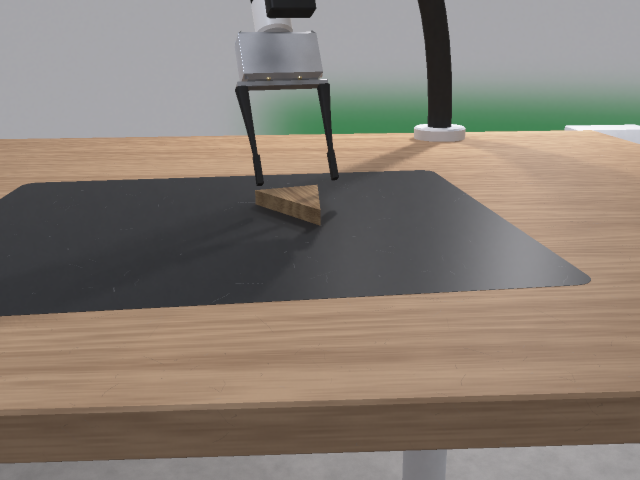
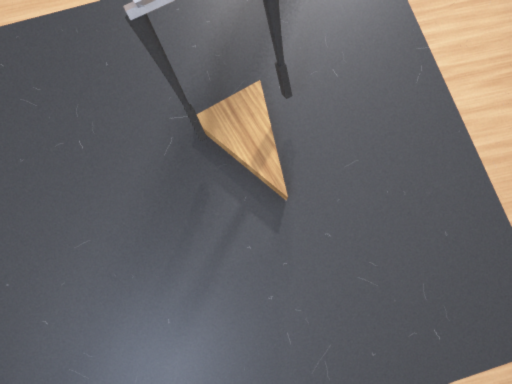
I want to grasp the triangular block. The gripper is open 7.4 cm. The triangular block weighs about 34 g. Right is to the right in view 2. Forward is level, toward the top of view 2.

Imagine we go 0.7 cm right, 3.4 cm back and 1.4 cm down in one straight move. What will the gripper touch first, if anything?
Nothing
